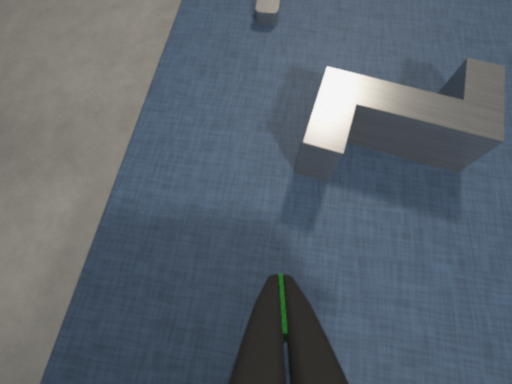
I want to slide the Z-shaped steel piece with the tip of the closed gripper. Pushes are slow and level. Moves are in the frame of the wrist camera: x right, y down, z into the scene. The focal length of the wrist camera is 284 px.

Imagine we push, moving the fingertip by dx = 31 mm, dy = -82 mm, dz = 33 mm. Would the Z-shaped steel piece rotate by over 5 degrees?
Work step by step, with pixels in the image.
The push goes from [280, 277] to [328, 118].
In the image, it goes mostly up.
The center of mass is at [395, 122].
The push's line passes left of the center of mass.
Pushing up, left of the center of mass, turns it clockwise.
Answer: Yes

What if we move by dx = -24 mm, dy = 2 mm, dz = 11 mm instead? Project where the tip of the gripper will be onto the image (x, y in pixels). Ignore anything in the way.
[229, 275]

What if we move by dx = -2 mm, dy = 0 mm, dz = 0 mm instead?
[276, 277]

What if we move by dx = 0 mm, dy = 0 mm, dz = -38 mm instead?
[290, 313]
